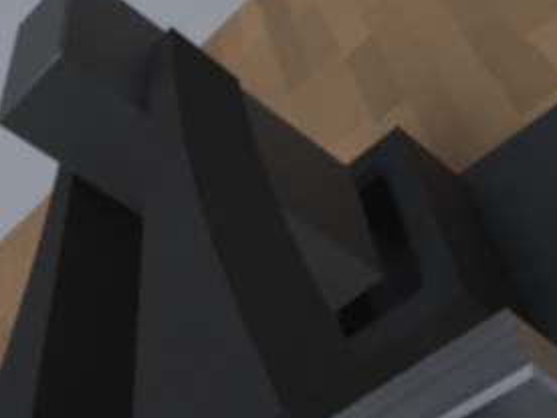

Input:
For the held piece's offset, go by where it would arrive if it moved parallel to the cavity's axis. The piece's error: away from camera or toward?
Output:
Toward the camera.
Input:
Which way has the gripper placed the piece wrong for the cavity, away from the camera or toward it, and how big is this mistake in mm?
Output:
Toward the camera, 4.8 mm.
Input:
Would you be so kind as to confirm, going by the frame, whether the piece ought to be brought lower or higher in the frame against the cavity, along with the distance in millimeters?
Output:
Higher, 2.4 mm
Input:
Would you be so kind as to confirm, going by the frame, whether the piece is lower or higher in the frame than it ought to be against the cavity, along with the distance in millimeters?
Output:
Lower, 2.4 mm
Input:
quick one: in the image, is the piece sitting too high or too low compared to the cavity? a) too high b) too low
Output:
b
